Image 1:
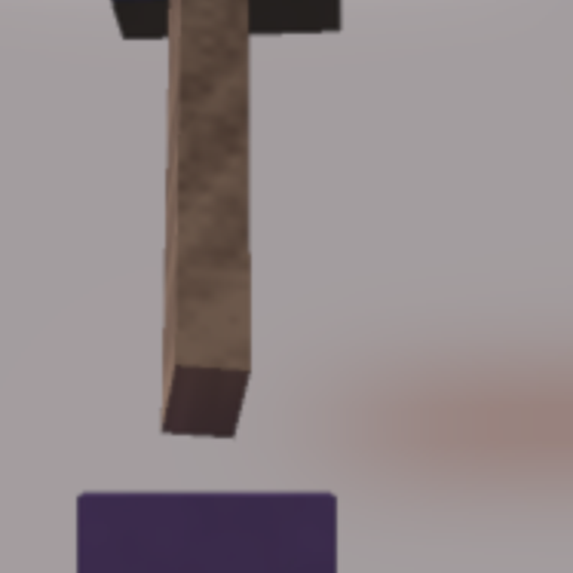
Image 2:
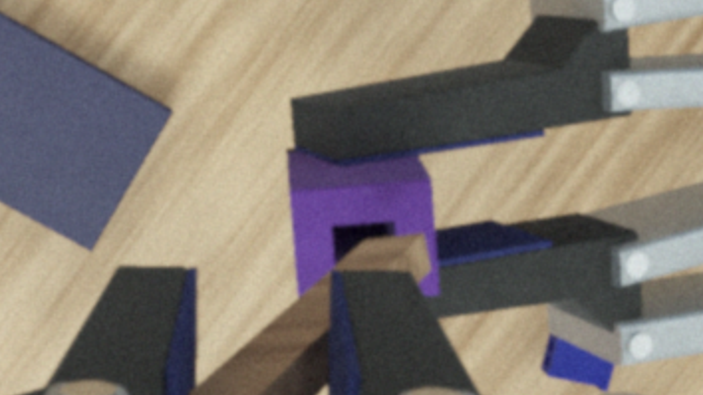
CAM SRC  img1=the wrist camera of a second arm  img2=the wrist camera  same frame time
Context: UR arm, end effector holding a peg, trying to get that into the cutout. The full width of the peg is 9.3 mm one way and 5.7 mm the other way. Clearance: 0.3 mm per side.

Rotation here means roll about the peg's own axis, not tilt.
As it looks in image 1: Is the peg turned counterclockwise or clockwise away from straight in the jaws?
clockwise

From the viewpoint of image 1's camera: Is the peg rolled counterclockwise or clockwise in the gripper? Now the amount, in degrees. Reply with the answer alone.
clockwise, 13°
